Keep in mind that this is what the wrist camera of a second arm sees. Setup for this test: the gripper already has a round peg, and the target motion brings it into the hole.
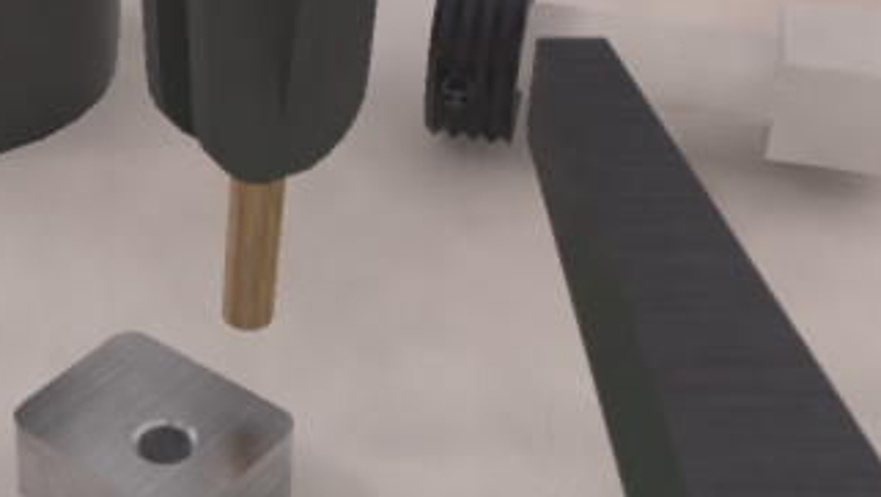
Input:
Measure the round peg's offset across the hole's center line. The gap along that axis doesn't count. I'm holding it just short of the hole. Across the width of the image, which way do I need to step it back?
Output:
To the left.
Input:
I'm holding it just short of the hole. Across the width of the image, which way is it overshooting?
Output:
To the right.
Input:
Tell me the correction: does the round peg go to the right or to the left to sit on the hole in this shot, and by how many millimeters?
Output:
To the left, 11 millimeters
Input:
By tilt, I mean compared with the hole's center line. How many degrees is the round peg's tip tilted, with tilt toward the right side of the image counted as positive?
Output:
-2°
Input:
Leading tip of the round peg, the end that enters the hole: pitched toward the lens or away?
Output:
Away
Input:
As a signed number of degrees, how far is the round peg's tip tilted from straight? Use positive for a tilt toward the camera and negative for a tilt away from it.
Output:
-5°
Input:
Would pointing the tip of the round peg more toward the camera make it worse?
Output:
No
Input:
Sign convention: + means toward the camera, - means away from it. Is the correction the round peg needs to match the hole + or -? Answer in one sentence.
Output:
The correction is +.
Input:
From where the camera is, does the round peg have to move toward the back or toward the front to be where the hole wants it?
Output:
front
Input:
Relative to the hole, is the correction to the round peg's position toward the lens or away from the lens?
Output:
Toward the lens
